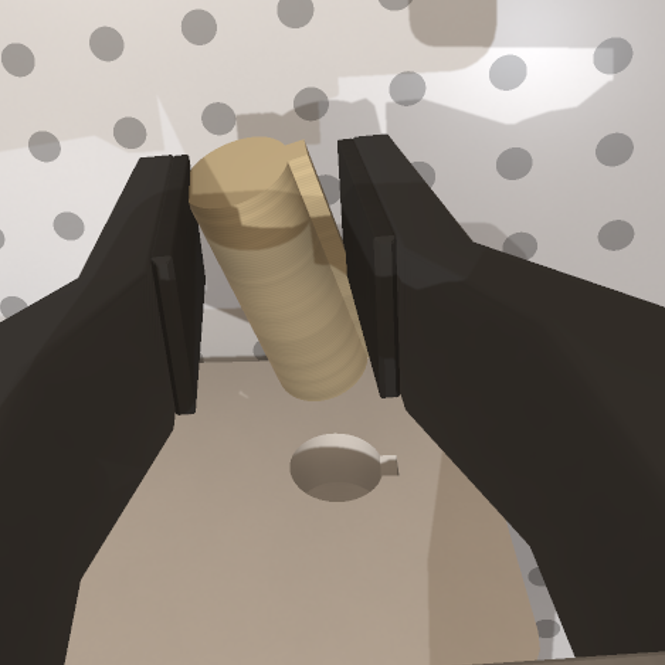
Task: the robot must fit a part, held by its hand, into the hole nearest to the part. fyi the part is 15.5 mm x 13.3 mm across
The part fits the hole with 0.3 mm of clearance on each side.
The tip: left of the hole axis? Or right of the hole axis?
left
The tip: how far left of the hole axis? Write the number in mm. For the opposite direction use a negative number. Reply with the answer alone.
1.0
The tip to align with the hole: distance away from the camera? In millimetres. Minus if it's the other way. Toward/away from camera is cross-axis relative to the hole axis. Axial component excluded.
-0.6
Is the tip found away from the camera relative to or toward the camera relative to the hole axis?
away
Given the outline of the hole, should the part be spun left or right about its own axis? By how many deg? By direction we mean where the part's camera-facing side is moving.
6° left
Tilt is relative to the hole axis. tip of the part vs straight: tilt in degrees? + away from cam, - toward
+13°
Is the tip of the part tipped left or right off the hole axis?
right
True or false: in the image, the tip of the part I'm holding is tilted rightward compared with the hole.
True
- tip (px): [322, 361]
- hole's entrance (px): [336, 465]
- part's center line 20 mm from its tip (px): [276, 262]
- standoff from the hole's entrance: 18.4 mm
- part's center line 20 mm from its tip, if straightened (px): [312, 236]
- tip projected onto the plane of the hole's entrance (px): [329, 462]
